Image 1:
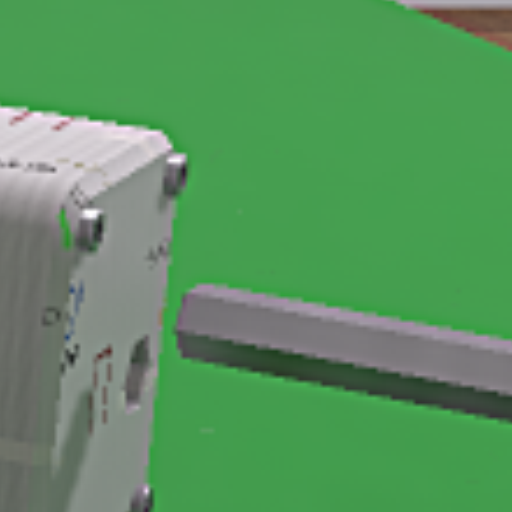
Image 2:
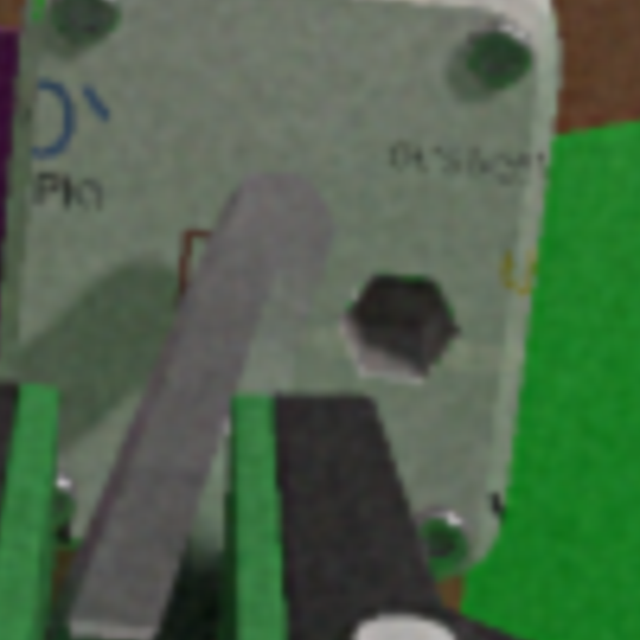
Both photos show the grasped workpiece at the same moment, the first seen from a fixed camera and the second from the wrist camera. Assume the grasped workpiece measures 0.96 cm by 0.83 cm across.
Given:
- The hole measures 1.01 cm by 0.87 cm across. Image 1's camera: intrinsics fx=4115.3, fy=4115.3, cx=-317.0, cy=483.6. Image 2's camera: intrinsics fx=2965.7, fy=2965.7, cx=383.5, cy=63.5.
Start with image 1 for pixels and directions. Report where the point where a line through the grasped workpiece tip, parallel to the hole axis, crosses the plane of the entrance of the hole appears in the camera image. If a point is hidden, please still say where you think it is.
(118, 307)
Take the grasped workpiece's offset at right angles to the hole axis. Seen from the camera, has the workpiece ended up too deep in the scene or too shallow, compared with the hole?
Too shallow
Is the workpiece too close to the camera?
Yes.
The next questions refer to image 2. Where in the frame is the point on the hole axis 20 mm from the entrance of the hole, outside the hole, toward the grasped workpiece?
(400, 418)
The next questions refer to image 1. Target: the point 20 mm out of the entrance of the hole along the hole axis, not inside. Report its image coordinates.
(292, 402)
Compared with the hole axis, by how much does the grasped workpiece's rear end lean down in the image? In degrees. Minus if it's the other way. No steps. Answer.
+1
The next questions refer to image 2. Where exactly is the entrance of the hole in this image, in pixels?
(399, 327)
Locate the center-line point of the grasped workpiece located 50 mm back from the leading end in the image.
(191, 461)
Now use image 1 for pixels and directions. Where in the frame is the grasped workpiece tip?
(187, 319)
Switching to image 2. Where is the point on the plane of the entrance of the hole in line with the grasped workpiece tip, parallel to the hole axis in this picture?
(280, 186)
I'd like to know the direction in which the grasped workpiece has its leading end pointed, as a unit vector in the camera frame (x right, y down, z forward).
[0.07, -0.26, 0.96]
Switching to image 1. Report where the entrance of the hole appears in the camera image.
(137, 375)
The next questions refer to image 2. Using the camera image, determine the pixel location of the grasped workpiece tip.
(277, 220)
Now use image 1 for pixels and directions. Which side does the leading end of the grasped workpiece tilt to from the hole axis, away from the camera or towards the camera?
Away
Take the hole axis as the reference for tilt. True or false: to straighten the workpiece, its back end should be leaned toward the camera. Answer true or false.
false
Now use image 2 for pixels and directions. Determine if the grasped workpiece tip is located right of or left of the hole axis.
Left
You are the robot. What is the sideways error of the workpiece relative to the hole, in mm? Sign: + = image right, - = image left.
-10.4 mm
